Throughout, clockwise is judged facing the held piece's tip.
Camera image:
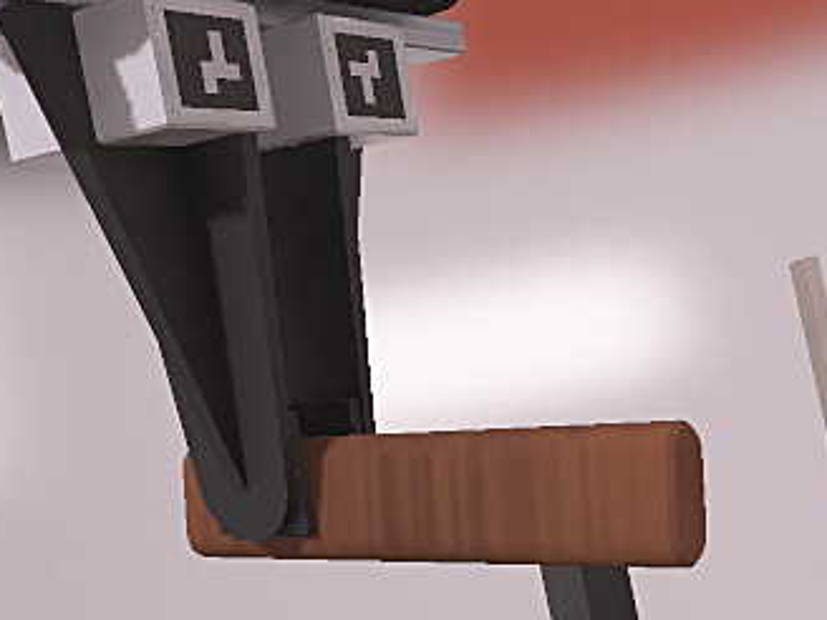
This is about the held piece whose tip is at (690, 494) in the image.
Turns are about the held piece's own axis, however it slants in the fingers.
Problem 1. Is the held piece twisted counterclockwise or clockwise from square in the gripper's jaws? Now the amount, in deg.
clockwise, 9°
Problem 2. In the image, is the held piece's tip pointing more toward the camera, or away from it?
toward
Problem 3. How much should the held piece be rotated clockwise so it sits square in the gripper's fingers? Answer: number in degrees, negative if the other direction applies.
-9
